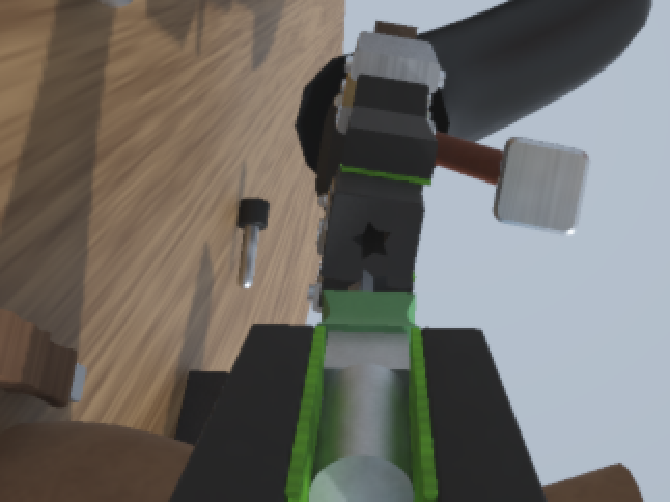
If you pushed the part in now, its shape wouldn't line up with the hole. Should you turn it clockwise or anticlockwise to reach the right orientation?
Turn it clockwise.
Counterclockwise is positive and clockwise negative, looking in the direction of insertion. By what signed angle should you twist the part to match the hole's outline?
-7°
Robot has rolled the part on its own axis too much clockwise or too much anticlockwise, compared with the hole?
anticlockwise
